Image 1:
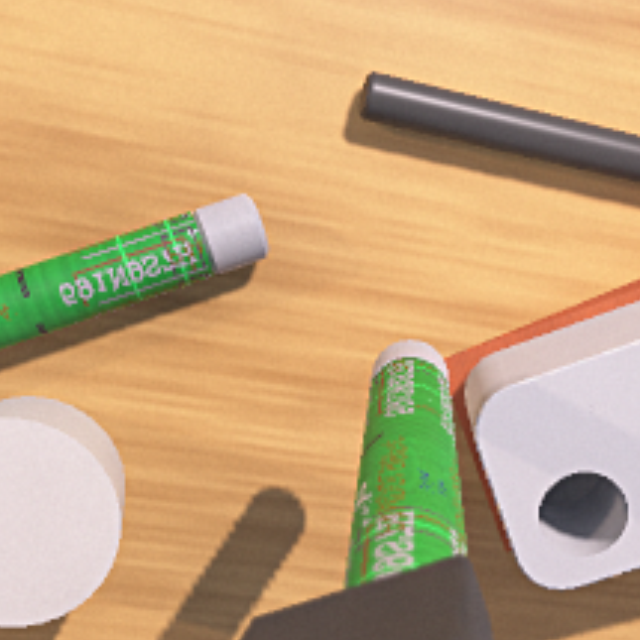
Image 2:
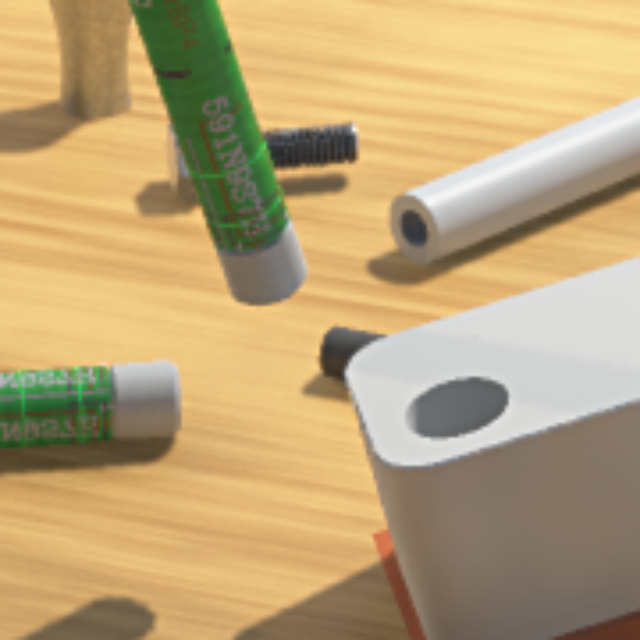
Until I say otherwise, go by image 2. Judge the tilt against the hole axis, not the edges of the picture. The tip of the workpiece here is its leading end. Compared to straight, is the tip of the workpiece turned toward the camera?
No

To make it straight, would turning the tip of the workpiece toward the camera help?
Yes

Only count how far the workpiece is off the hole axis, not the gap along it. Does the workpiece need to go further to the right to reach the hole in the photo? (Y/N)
Y

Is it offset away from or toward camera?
Away

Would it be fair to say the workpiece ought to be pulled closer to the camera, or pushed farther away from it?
pulled

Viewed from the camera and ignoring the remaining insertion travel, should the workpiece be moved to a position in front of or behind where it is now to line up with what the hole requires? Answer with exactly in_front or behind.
in_front

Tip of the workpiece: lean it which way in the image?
Left

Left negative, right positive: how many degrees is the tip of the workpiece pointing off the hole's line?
2°

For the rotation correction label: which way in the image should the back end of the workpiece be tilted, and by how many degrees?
Right, 2°
